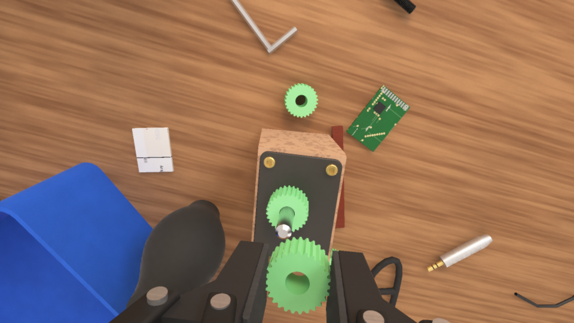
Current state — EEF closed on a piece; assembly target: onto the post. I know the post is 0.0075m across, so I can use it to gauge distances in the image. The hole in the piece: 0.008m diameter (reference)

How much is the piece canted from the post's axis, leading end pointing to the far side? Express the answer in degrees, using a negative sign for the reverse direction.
8

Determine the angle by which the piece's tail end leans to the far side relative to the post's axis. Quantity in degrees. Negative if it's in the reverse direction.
-8

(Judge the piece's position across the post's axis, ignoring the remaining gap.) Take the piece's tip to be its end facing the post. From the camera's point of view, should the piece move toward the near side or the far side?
Toward the far side.

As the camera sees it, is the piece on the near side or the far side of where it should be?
the near side

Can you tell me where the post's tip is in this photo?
(283, 233)

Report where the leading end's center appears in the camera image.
(299, 265)

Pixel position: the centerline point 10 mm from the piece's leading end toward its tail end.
(297, 279)

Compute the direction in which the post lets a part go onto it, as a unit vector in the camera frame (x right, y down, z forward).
[0.09, -0.28, 0.96]

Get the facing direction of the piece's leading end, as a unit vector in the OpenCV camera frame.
[0.10, -0.14, 0.99]

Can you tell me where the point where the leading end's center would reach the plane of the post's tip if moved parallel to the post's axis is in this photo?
(302, 231)

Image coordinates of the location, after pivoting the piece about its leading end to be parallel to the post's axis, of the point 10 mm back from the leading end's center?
(298, 283)
